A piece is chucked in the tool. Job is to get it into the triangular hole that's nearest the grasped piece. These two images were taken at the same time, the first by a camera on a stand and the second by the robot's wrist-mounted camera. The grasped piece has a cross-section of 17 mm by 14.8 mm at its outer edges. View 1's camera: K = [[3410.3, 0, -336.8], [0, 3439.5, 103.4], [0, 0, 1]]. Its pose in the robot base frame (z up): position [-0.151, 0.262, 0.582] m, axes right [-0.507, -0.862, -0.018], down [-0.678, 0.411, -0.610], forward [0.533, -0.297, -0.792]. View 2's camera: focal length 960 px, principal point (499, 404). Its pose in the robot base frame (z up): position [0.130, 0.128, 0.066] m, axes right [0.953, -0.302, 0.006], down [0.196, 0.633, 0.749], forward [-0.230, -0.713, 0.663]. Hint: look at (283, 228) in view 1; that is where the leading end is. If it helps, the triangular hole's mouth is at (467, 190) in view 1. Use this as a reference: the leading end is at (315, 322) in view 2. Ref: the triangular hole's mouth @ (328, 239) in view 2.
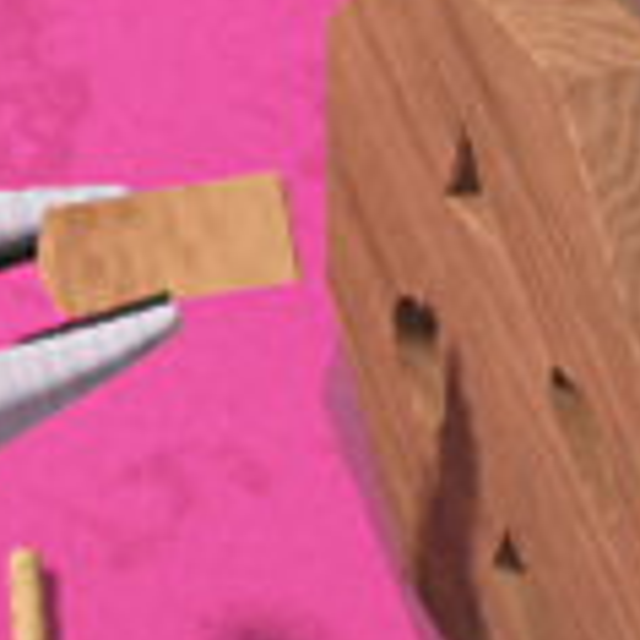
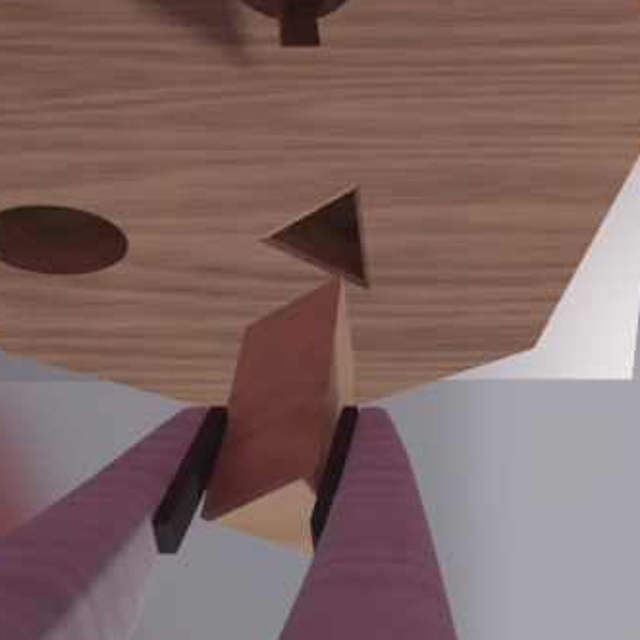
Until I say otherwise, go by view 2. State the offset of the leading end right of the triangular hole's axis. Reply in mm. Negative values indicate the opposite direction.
1.0

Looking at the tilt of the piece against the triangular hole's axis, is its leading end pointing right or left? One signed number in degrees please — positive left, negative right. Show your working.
Leading end at (315, 322)
30 mm back along its center line: (292, 469)
If it were straight, that would be at (280, 469)
The difference has a component of 11.9 px right
At about 8.37 px/mm, that's 11.9 / 8.37 = 1.4 mm
Its back end leans asin(1.4 / 30) = 3° that way, so its leading end points left
Answer: 3

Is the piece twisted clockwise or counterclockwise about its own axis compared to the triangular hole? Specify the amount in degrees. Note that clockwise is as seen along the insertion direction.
0 degrees

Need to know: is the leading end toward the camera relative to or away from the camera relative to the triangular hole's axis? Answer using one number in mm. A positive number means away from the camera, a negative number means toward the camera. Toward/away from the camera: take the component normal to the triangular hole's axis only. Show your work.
View 2: leading end at (315, 322), triangular hole at (328, 239)
View 1: leading end at (283, 228), triangular hole at (467, 190)
Let g be the gap along the axis, d the offset away from view 2's camera, and s the offset to the right in view 2
s ≈ 1.0 mm
In view 2 it looks 12.0 mm out along the axis: 0.55 g + 0.84 d = 12.0
In view 1 it looks 28.4 mm out along the axis: 0.94 g - 0.33 d + 0.09 s = 28.4
Solving: g = 28.6 mm, d = -4.4 mm
Answer: -4.4
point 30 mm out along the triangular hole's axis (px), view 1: (283, 227)
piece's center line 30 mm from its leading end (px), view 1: (96, 257)
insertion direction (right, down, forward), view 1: [0.97, -0.19, 0.12]
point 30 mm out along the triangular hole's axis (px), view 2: (301, 348)
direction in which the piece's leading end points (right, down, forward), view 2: [-0.05, -0.66, 0.75]
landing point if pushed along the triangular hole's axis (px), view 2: (339, 220)
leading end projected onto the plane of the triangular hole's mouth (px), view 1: (458, 193)

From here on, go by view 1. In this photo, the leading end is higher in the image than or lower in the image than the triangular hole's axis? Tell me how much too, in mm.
lower, 0.1 mm
